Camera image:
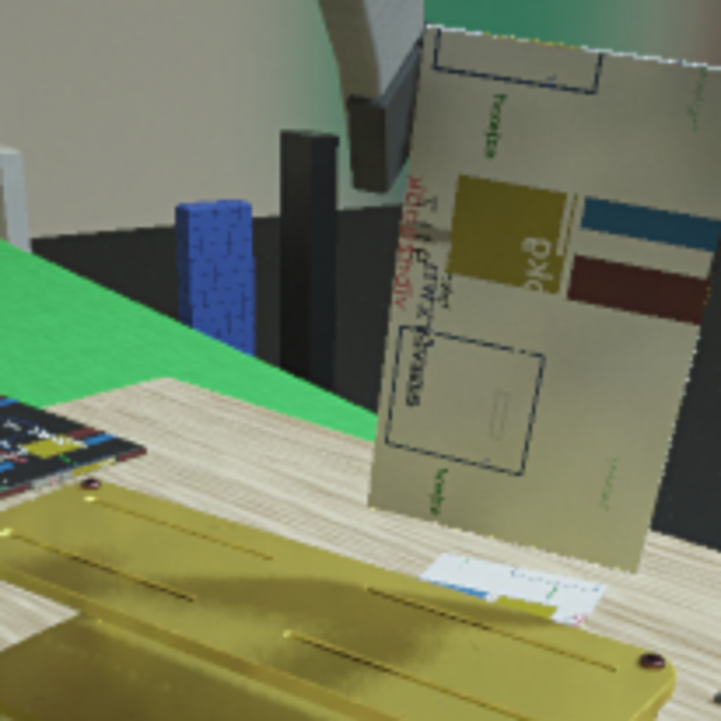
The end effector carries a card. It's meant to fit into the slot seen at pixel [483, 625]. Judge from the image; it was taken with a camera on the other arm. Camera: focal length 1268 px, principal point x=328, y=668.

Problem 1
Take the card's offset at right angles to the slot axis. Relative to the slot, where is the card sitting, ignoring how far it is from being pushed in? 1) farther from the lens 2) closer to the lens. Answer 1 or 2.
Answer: 1
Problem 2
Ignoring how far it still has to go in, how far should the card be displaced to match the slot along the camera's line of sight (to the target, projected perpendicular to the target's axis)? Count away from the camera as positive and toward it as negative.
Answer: -10.8 mm
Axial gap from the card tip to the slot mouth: 13.4 mm
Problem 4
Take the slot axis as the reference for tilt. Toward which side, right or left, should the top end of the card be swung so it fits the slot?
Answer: left
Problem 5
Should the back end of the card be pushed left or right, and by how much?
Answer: Left, 5.0°
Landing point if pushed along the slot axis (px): x=492, y=601
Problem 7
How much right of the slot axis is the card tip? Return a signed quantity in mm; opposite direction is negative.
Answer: 1.5
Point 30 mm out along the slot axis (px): x=495, y=476
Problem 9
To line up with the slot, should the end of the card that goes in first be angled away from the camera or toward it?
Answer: toward
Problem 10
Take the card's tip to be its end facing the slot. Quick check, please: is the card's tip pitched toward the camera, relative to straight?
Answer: No
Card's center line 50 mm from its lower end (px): x=546, y=279
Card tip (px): x=498, y=539
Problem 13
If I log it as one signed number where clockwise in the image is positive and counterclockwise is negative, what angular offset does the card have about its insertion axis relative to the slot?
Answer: -15.4°
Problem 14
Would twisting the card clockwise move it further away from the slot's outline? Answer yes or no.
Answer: No
